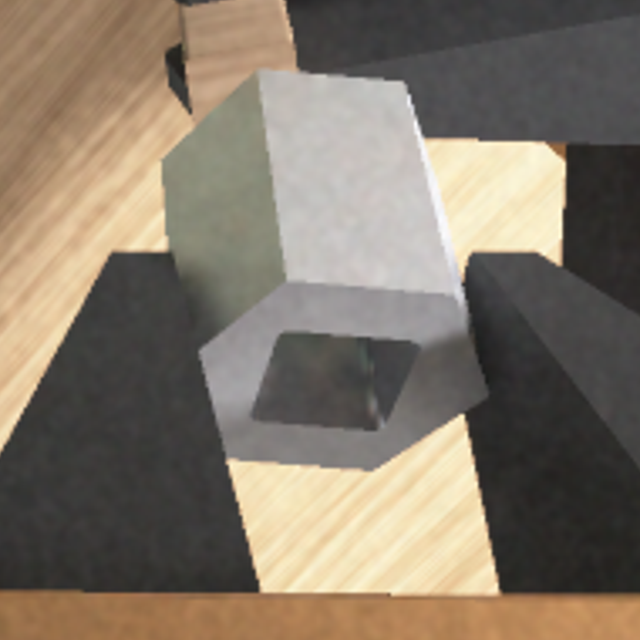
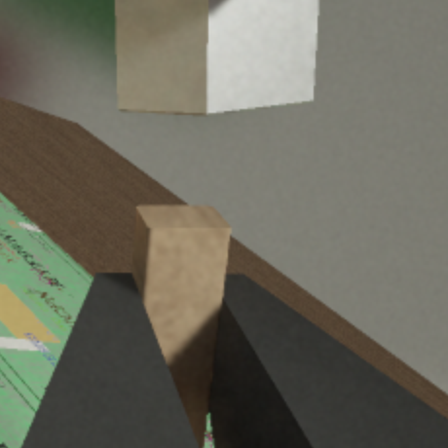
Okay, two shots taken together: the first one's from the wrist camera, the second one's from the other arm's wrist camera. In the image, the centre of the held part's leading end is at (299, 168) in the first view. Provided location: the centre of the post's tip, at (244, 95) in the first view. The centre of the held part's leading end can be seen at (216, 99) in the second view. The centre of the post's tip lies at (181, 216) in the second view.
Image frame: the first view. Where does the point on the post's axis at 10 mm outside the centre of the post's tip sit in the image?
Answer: (257, 162)
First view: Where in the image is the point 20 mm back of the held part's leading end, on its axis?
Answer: (328, 355)
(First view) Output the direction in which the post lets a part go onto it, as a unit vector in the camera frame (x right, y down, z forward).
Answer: [0.03, -0.68, 0.73]
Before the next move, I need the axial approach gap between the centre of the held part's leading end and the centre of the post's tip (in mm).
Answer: 14.0 mm
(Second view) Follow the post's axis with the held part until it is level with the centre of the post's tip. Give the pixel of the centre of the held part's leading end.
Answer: (202, 224)
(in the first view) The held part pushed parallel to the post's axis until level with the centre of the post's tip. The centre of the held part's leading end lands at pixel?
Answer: (278, 73)
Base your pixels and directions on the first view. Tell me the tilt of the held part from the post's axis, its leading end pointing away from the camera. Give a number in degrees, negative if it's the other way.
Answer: -4.9
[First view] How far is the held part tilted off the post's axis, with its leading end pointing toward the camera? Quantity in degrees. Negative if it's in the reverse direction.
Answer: +4.9
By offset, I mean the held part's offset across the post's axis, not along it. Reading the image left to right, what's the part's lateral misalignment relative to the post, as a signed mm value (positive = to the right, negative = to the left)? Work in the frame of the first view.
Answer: +3.2 mm
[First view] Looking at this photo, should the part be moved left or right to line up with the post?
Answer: It should be moved left.
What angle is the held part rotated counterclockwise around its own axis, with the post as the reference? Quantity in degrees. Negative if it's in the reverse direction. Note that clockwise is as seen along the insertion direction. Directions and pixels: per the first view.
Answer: -17.8
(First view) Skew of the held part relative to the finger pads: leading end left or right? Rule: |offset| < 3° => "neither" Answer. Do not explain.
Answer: neither
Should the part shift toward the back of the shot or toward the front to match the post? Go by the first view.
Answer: Toward the back
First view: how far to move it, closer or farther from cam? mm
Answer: farther, 1.5 mm
